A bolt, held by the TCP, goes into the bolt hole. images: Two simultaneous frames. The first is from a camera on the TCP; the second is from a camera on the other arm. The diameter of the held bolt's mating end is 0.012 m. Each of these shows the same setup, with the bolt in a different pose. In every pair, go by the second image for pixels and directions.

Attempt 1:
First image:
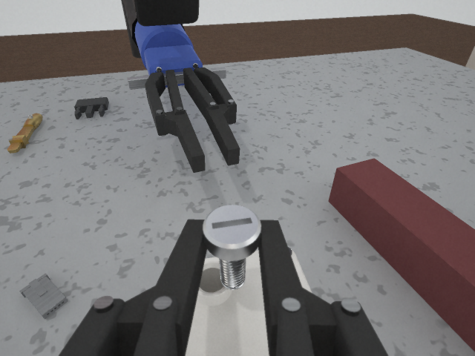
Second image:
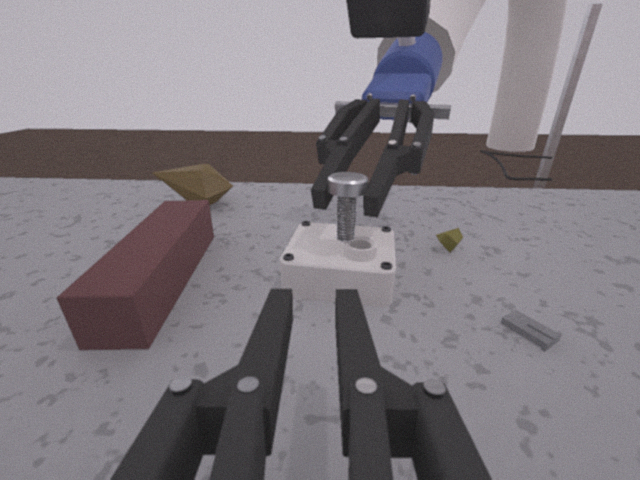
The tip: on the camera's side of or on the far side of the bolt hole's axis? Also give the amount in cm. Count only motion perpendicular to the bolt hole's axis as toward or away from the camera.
0.34 cm to the far side
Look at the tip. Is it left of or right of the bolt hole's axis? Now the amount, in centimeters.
0.96 cm left
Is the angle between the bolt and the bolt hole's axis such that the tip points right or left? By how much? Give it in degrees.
0°

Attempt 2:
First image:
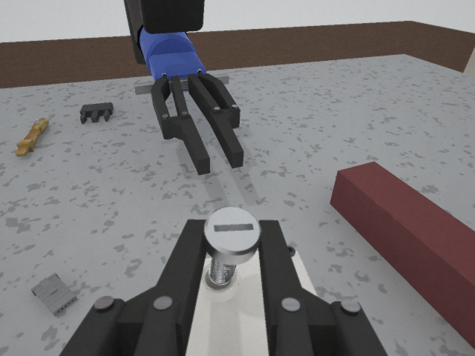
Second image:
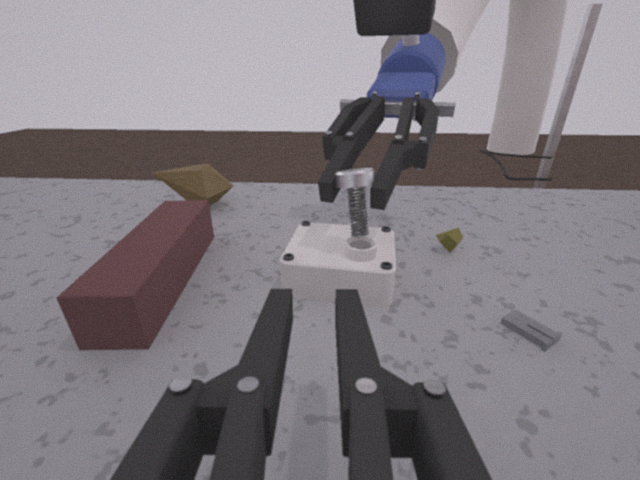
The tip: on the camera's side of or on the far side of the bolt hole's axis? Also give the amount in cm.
0.22 cm to the far side
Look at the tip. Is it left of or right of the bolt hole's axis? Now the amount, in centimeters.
0.09 cm left
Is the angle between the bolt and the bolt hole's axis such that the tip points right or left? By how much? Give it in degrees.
8° right

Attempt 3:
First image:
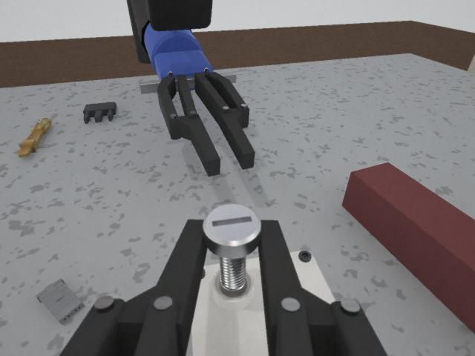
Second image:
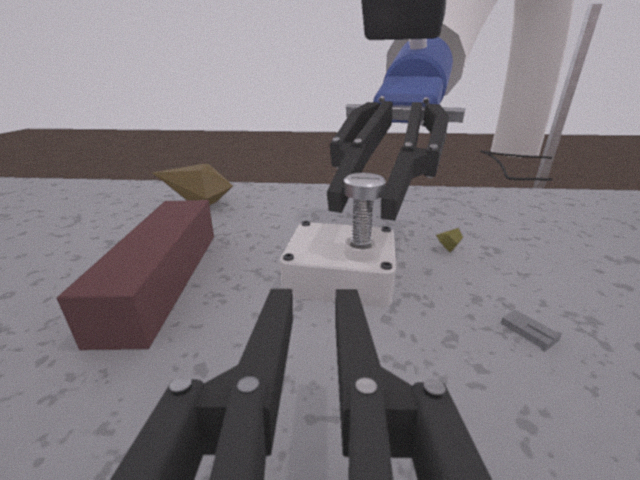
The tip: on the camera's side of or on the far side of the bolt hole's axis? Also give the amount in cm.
0.00 cm
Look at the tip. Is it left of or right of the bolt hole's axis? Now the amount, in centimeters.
0.00 cm
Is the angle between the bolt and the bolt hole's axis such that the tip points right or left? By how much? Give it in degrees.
0°

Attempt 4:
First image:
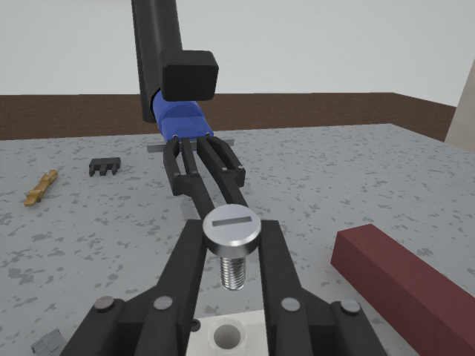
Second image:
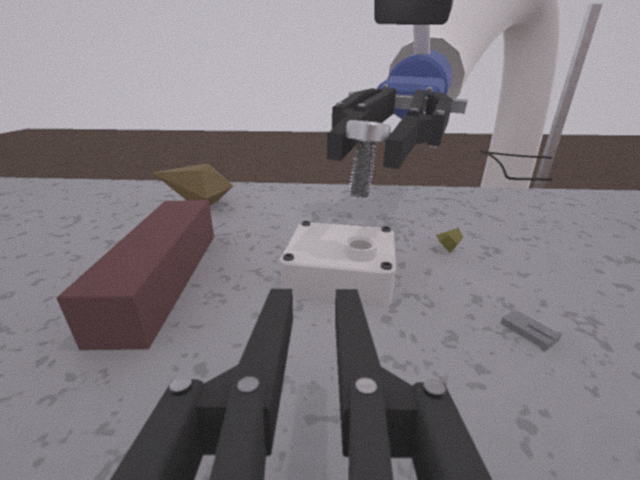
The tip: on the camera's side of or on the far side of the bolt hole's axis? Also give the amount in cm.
0.45 cm to the camera's side
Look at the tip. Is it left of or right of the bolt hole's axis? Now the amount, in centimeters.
0.28 cm left
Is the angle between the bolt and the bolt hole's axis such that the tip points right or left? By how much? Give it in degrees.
5° left
